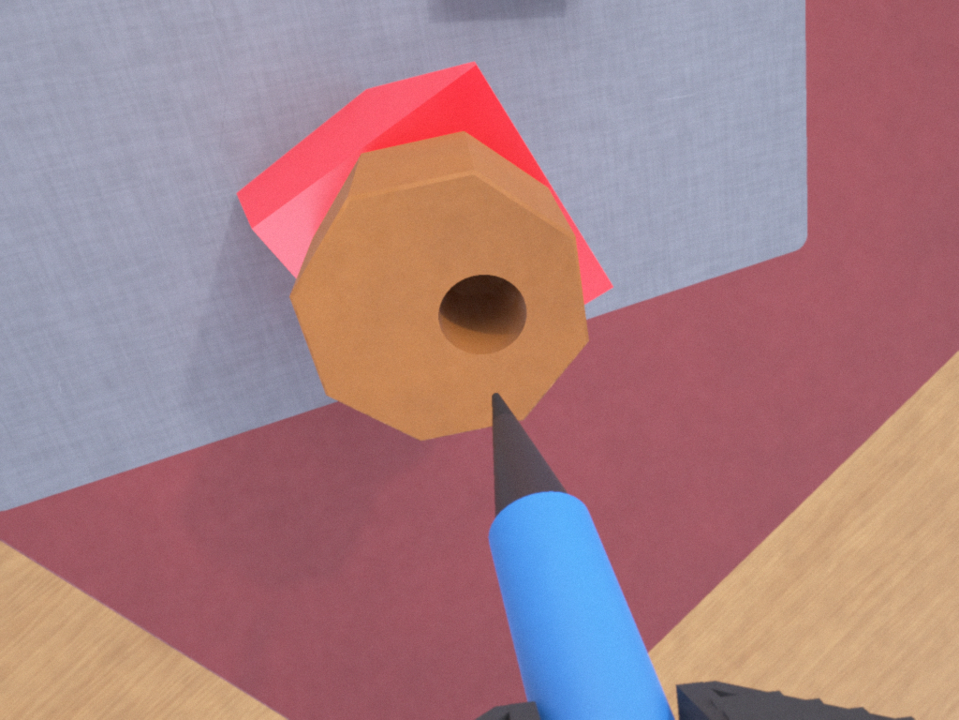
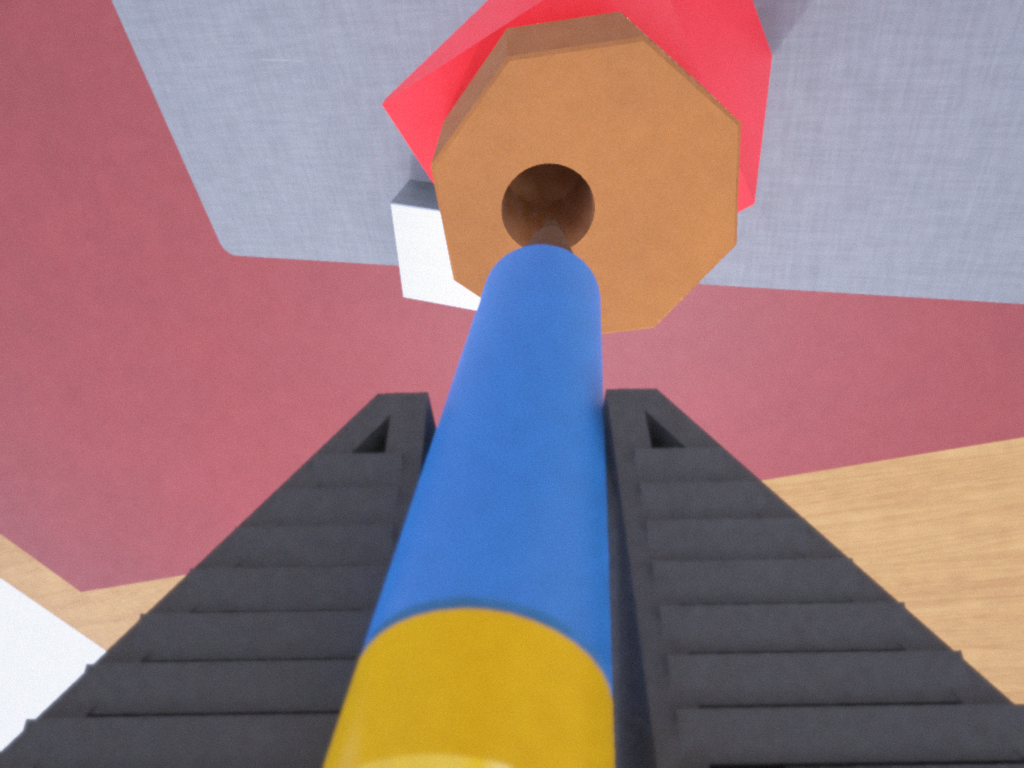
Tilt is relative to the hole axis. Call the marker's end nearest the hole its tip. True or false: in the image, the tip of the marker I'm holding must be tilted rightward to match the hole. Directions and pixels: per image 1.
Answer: True
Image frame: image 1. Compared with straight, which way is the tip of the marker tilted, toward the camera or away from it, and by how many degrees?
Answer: Toward the camera, 5°
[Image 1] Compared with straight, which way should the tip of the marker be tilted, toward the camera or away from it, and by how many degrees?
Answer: Away from the camera, 5°
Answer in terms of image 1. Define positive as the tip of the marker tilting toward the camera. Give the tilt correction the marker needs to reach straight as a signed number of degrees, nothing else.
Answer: -5
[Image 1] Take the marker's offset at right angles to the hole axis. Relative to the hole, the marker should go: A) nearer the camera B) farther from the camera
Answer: A
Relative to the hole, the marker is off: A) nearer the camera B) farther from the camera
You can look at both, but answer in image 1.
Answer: B
